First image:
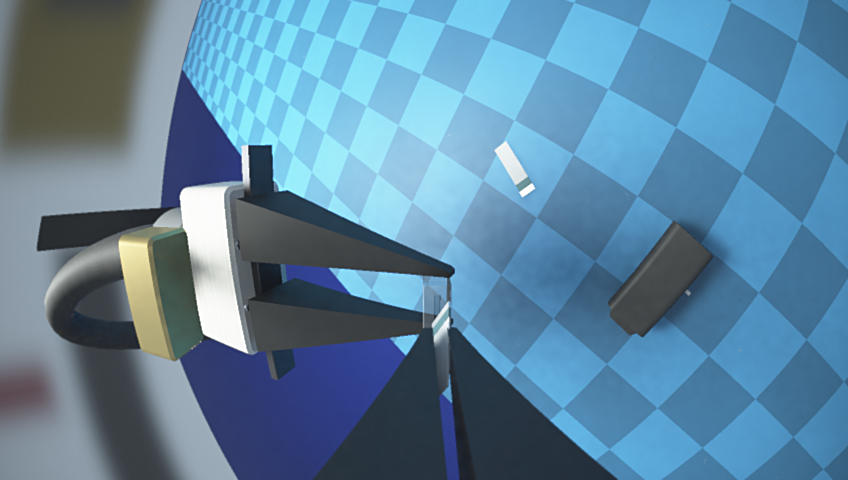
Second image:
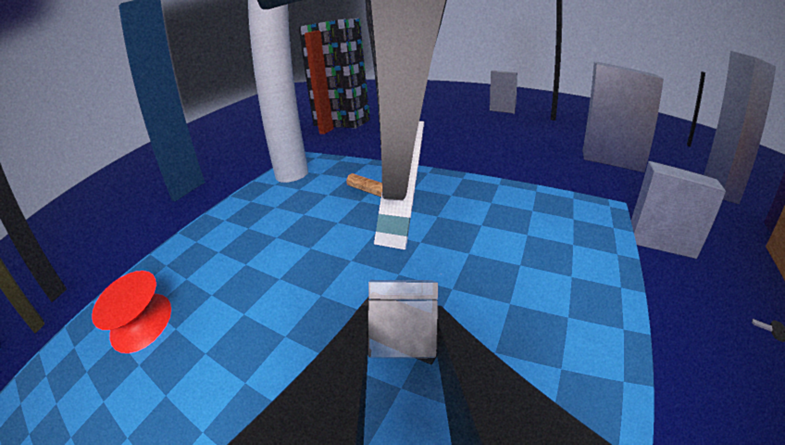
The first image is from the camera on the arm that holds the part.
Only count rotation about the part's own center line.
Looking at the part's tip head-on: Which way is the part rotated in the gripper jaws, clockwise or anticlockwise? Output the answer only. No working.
anticlockwise
